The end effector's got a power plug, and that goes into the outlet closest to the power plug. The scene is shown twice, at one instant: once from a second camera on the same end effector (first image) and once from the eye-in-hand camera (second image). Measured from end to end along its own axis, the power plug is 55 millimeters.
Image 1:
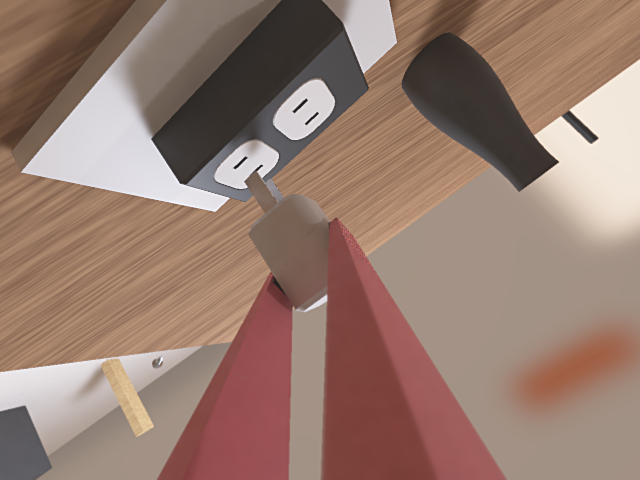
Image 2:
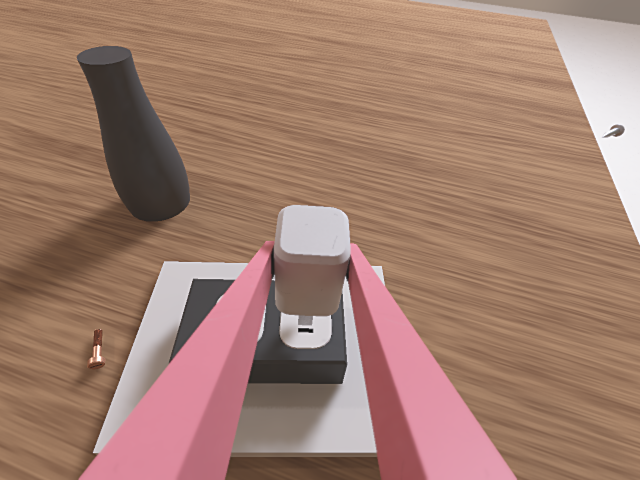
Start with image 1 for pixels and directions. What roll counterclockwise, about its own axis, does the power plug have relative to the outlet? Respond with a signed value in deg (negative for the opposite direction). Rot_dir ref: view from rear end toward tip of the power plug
-1

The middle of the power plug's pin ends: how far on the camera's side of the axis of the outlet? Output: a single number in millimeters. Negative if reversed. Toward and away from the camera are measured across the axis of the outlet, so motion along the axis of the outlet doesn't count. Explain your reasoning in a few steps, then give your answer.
Image 1: tip at (258, 179), outlet at (248, 166)
Image 2: tip at (305, 311), outlet at (305, 318)
Let g be the gap along the axis, d the offset away from image 1's camera, and s the offset to the right in image 1
s ≈ 0.0 mm
In image 1 it looks 6.1 mm out along the axis: 0.87 g + 0.49 d = 6.1
In image 2 it looks 2.9 mm out along the axis: 0.5 g + 0.84 d + 0.22 s = 2.9
Solving: g = 7.6 mm, d = -1.1 mm
Final answer: 1.1
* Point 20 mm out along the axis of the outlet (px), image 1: (275, 203)
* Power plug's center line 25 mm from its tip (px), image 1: (291, 228)
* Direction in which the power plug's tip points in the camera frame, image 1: [-0.55, -0.80, 0.22]
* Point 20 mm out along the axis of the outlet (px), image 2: (306, 294)
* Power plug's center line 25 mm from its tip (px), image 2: (308, 279)
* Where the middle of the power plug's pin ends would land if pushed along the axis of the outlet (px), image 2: (305, 320)
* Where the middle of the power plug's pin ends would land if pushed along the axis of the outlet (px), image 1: (247, 165)
